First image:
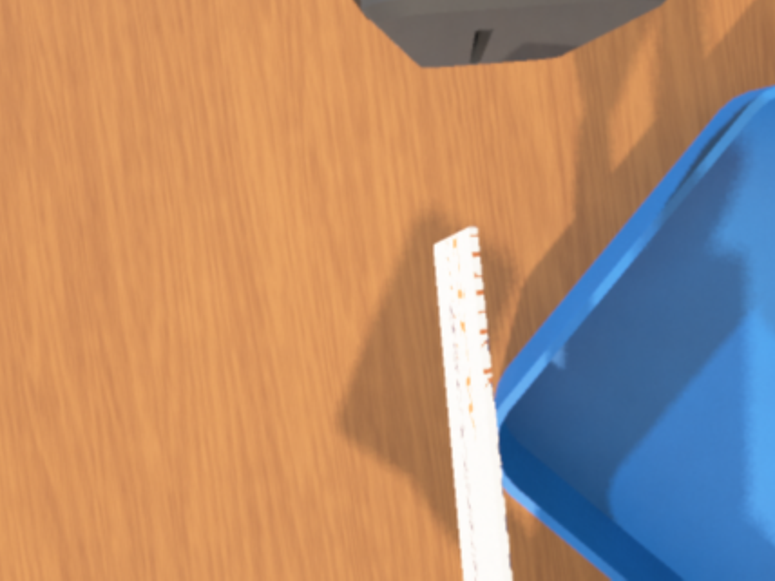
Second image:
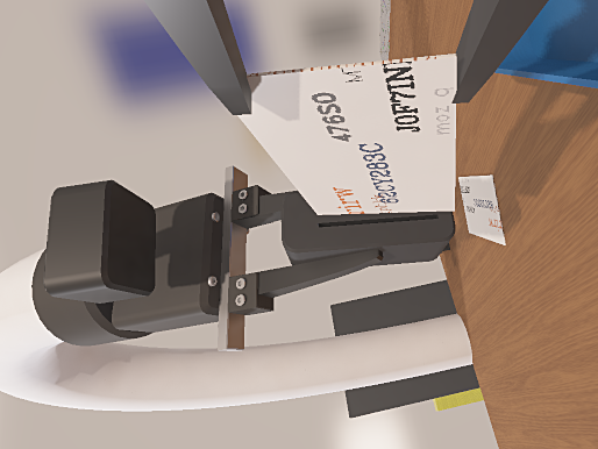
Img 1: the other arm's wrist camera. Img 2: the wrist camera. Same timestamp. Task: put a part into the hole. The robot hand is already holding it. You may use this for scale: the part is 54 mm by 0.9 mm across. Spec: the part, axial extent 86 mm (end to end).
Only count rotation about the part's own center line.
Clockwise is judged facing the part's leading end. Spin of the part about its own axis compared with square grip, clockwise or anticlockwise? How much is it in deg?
anticlockwise, 8°
